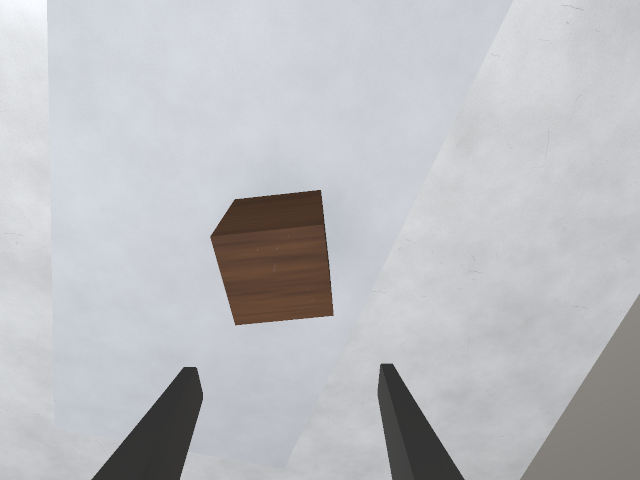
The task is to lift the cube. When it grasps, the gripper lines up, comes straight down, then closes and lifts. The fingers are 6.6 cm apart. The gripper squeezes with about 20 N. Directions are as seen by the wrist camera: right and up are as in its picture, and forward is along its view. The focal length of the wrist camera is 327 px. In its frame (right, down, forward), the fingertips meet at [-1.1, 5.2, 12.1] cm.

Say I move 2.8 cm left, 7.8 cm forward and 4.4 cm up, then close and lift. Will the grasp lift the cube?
No

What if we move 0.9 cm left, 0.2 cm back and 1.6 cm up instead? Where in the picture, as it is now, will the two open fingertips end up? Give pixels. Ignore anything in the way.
[173, 339] and [355, 336]

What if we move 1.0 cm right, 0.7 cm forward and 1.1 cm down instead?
[233, 401] and [401, 398]
